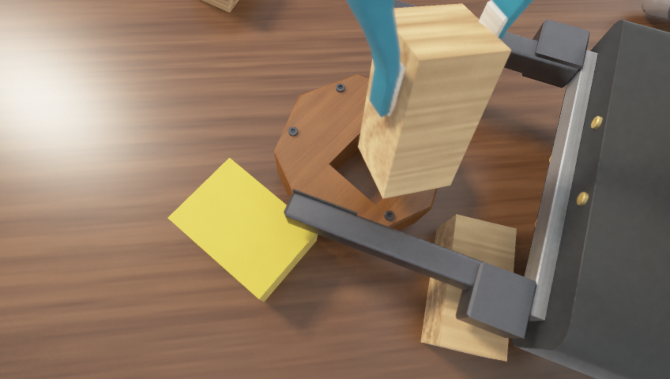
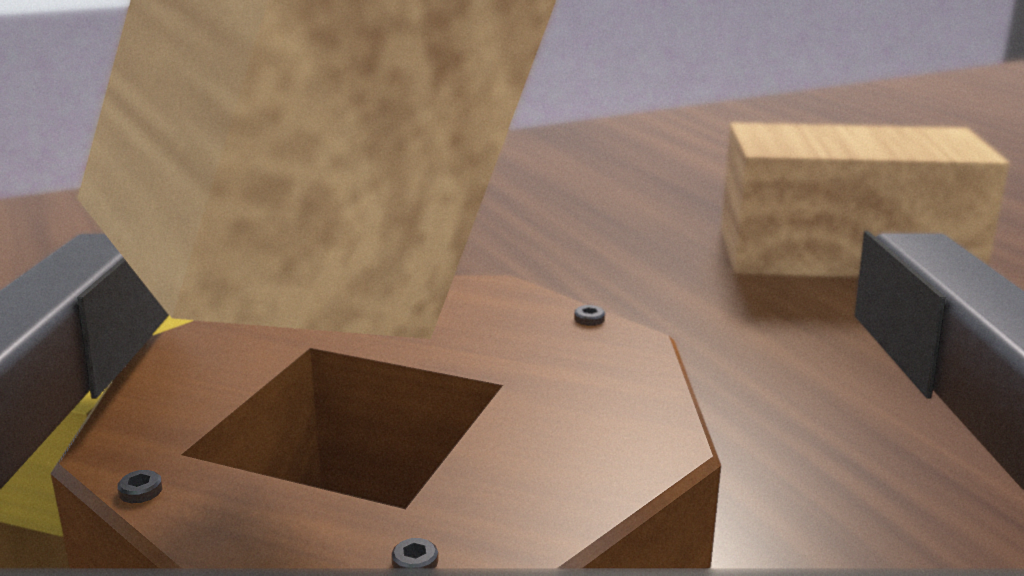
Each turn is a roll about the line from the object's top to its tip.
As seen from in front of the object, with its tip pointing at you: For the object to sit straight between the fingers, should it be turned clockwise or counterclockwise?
Clockwise
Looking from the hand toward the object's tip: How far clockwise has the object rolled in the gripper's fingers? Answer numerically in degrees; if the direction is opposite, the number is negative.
11
